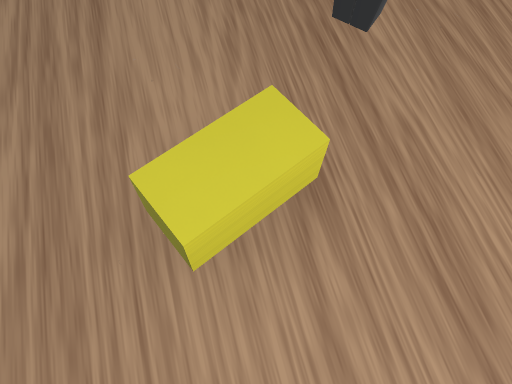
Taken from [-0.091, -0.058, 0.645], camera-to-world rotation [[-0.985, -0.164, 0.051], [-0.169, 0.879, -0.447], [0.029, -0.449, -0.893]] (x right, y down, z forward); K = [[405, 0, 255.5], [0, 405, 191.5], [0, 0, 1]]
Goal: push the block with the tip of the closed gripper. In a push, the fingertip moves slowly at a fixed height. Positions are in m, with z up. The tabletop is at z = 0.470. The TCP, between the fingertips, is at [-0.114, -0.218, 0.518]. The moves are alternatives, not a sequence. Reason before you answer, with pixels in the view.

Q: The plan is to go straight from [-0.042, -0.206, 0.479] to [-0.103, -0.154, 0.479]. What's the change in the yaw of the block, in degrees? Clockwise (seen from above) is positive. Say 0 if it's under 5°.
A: Center of mass: [233, 176]
Path: [203, 72] to [305, 174]
Looking along the push, its line passes 0.030 m left of the center of mass.
Pushing on the left turns it clockwise.
Answer: 52

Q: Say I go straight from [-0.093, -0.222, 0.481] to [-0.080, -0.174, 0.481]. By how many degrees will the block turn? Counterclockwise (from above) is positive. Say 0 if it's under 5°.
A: Center of mass: [233, 176]
Path: [302, 62] to [262, 130]
The line of the push goes through the center of mass.
That leaves almost no lever to turn it.
Answer: 0
